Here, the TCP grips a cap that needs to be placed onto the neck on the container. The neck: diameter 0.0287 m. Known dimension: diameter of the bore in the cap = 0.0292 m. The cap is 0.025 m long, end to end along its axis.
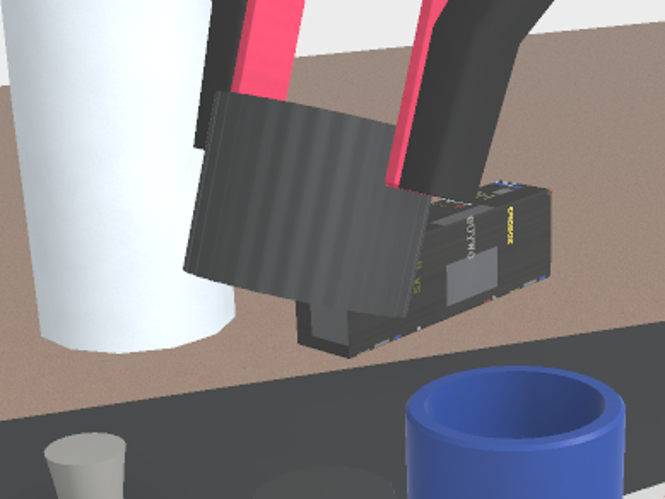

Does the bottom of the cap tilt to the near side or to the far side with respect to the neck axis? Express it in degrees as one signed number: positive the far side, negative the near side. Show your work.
If it were straight, the cap would be seen about 72° from end-on
It's seen about 86° from end-on
Its tail end leans 86 - 72 = 14° to the far side, so its bottom points to the near side
=> -14

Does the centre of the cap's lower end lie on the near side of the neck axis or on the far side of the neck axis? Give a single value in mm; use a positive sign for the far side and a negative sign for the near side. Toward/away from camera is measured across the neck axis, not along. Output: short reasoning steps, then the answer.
Bottom at [295, 292], neck at [514, 403]
Gap along the axis ≈ 7.2 mm
Pushed straight on, it lands at [298, 339]
Its miss has a component of 70.8 px to the far side
Scale that way ≈ 2.56 px/mm
Offset = 70.8 / 2.56 = 27.7 mm
=> +27.7

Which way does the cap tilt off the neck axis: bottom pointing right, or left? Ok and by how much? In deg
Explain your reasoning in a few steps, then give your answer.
Bottom at [295, 292]
20 mm back along its center line: [322, 154]
If it were straight, that would be at [286, 155]
The difference has a component of 33.9 px right
At about 7.09 px/mm, that's 33.9 / 7.09 = 4.8 mm
Its tail end leans asin(4.8 / 20) = 14° that way, so its bottom points left
=> 14° left

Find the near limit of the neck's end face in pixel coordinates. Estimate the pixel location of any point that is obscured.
[523, 445]

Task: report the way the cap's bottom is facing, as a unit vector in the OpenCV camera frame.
[-0.20, 0.96, 0.19]

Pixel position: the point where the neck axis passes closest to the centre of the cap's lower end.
[514, 351]

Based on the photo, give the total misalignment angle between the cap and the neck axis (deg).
20
